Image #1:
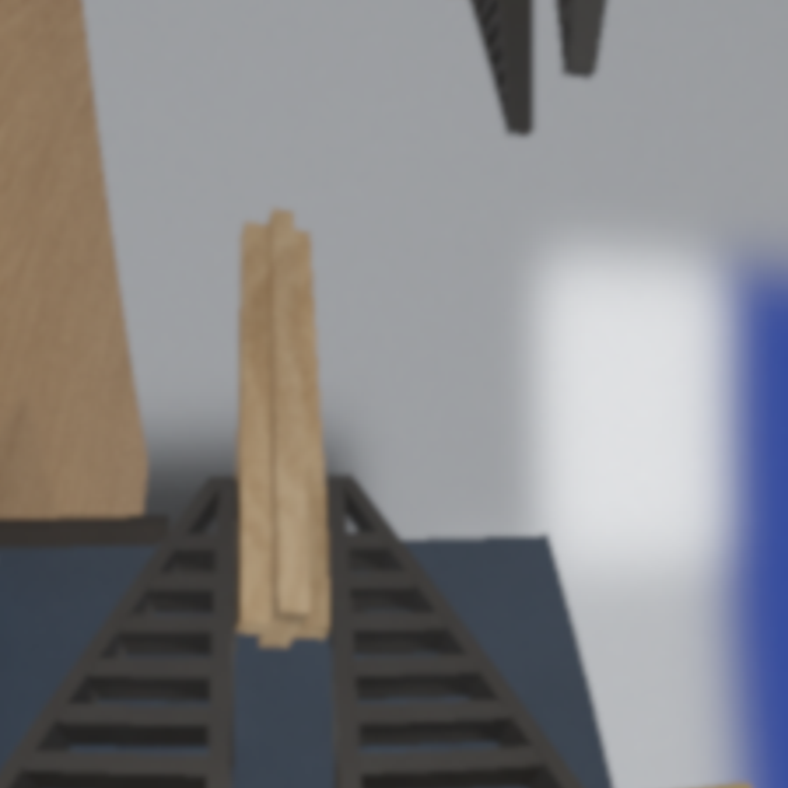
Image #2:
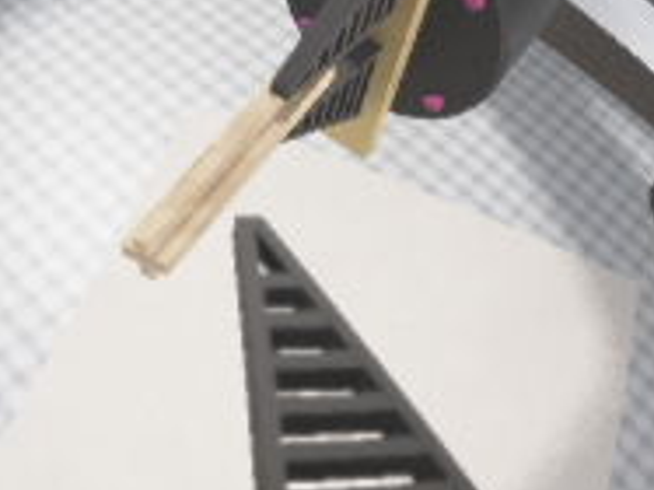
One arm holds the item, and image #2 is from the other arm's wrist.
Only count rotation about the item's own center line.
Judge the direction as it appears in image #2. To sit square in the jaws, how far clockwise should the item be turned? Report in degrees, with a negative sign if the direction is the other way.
14

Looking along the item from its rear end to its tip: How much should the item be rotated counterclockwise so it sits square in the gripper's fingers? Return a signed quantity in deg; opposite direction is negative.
14

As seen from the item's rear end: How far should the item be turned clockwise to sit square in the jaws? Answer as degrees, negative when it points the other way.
-14

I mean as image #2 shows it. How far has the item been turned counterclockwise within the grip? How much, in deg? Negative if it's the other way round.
14
